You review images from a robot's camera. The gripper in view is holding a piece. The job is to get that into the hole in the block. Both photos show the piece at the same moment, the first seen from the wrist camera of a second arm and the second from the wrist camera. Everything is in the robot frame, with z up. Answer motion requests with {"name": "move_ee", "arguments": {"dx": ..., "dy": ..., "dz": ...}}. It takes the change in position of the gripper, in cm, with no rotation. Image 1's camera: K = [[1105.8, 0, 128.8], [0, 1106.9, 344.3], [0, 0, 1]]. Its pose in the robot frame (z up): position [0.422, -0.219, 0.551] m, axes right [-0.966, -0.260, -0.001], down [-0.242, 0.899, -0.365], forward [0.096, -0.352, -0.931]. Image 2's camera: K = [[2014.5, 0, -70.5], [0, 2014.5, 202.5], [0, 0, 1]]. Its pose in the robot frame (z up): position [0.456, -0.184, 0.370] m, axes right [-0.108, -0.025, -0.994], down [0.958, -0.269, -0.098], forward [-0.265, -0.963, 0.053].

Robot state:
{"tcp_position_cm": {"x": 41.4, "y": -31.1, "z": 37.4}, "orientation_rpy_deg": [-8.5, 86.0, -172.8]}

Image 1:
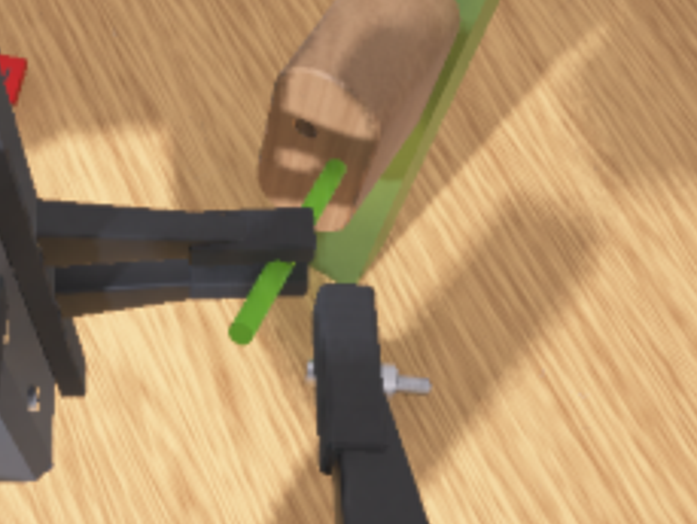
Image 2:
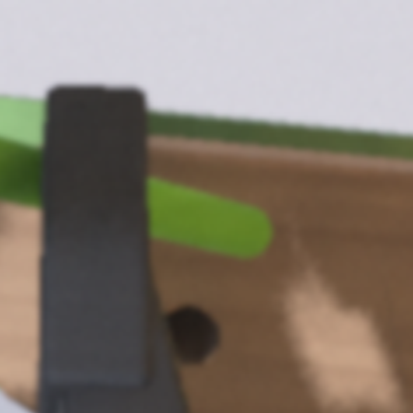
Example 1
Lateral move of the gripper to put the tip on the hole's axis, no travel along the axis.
{"name": "move_ee", "arguments": {"dx": 0.9, "dy": -0.3, "dz": 0.4}}
